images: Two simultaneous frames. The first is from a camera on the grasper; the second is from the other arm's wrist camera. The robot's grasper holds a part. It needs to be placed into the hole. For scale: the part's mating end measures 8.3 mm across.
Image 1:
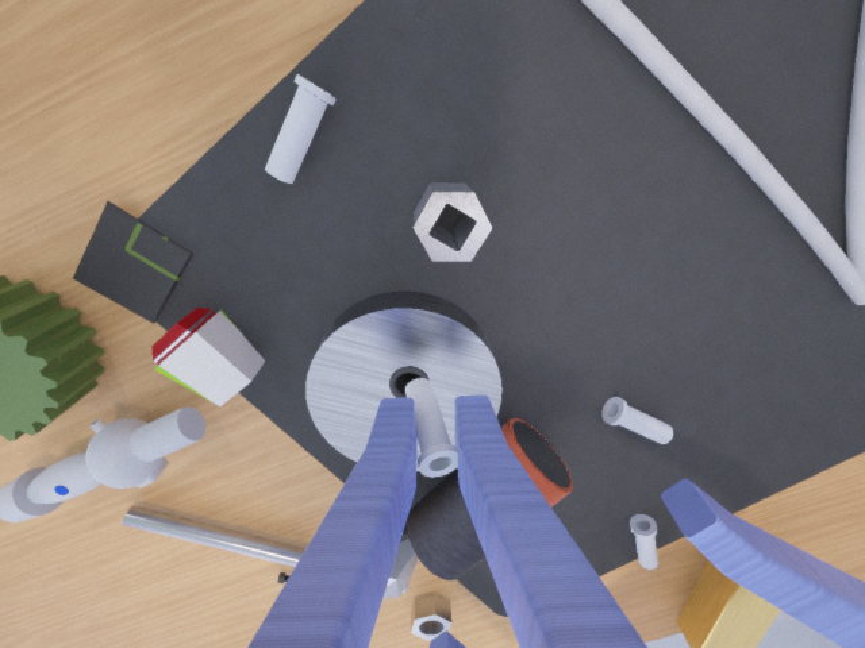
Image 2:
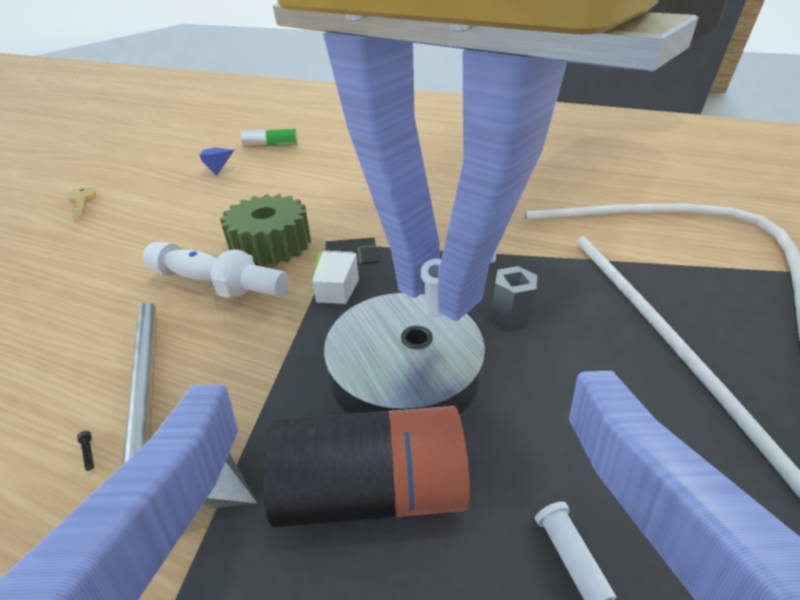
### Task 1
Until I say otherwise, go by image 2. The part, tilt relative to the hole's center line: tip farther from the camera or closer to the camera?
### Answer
Farther
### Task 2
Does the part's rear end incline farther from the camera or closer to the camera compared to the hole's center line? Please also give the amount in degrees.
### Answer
18° closer
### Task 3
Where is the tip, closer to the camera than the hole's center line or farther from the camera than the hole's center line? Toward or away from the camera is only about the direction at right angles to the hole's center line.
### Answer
Farther
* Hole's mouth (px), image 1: (409, 385)
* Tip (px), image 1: (418, 387)
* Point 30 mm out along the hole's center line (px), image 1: (407, 445)
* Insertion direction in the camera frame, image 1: [-0.04, -0.42, 0.91]
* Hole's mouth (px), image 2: (416, 335)
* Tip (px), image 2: (434, 308)
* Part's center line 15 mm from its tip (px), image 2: (435, 289)
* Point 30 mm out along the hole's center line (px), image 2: (417, 280)
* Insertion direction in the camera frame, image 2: [0.02, 0.77, 0.64]
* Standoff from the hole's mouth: 13 mm
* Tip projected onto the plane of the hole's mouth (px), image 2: (433, 330)
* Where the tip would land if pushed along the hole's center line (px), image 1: (418, 366)
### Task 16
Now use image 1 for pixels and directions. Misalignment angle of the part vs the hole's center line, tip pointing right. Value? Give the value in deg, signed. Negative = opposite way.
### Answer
-12
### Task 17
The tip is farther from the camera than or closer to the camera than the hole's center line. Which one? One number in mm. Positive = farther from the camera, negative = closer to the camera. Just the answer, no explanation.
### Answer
-7
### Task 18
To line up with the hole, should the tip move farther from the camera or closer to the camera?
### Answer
Farther
